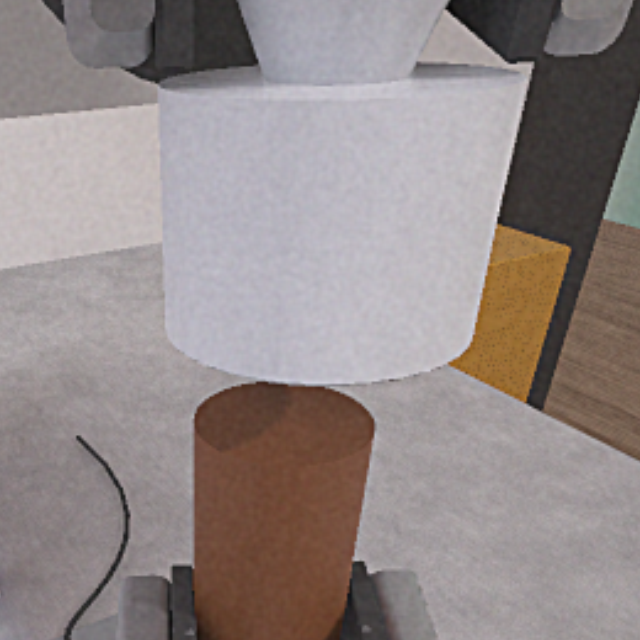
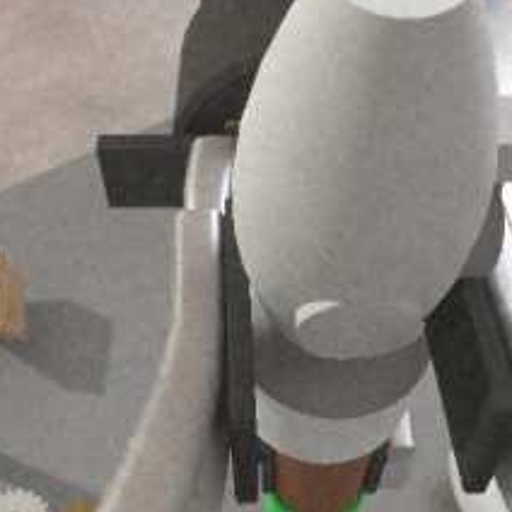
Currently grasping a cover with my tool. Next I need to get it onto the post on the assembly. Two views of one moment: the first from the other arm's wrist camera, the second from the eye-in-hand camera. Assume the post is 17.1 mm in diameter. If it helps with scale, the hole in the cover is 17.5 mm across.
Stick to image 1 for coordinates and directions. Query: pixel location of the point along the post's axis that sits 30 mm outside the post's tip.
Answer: (316, 31)
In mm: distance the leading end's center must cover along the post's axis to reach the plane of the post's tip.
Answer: 9 mm
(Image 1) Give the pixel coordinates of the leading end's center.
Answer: (314, 327)
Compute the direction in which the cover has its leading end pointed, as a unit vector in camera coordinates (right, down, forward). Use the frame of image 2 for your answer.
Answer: [0.01, 0.54, 0.84]
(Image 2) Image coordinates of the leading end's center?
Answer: (321, 376)
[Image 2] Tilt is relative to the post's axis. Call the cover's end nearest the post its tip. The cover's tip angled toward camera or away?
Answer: away
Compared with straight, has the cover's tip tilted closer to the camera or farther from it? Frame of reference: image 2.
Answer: Farther from the camera.
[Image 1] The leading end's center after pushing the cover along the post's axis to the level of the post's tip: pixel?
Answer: (305, 419)
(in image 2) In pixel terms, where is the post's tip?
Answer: (330, 400)
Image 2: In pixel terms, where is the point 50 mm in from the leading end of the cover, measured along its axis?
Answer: (361, 169)
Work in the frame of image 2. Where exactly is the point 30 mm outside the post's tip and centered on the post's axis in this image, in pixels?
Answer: (347, 306)
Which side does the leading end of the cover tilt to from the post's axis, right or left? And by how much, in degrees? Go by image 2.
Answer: Left, 1 deg
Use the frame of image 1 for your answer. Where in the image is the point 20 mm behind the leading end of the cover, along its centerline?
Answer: (338, 48)
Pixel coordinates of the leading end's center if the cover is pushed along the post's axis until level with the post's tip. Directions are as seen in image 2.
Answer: (317, 400)
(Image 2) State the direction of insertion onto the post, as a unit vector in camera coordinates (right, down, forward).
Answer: [0.02, 0.57, 0.82]
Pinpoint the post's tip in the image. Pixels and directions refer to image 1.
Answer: (283, 420)
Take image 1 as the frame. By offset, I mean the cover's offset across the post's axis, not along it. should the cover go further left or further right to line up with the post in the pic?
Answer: further left
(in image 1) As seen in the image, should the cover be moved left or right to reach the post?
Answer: Left
